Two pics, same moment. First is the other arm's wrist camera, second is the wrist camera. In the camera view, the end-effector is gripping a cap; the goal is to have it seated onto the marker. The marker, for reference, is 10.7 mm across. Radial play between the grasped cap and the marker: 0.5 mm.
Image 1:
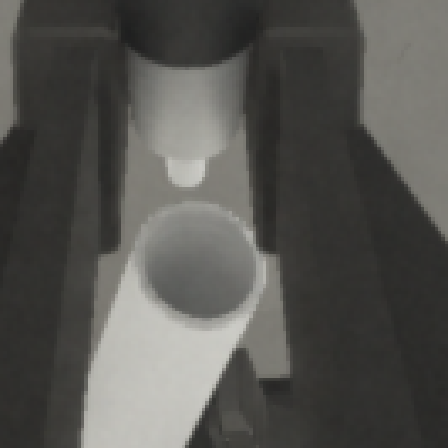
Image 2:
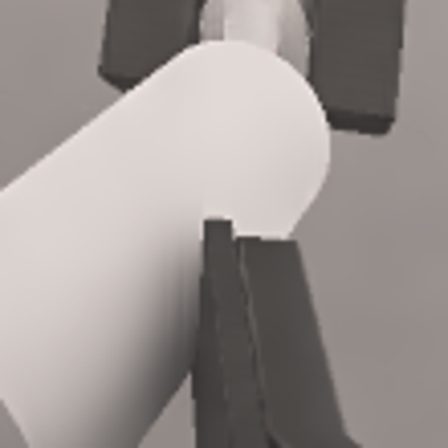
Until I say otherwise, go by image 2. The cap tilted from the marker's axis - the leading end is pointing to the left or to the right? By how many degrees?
Right, 11 degrees
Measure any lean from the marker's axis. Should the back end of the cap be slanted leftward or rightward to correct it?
It should be slanted rightward.
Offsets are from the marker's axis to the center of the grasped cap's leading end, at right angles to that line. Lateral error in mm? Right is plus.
1.3 mm
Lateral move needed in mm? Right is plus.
-1.3 mm
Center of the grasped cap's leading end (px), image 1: (200, 261)
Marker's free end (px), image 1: (186, 171)
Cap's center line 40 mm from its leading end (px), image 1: (132, 421)
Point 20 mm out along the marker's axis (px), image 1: (185, 275)
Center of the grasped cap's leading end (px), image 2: (236, 133)
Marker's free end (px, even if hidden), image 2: (241, 62)
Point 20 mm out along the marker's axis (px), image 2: (209, 152)
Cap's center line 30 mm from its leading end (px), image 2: (59, 316)
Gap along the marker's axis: 16.4 mm
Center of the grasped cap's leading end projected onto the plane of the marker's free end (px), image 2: (259, 61)
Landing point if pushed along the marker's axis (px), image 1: (202, 174)
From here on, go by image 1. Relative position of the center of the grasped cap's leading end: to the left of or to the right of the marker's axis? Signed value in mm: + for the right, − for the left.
1.5
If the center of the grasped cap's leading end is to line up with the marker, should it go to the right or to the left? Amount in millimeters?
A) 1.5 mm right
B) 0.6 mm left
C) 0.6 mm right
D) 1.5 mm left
D
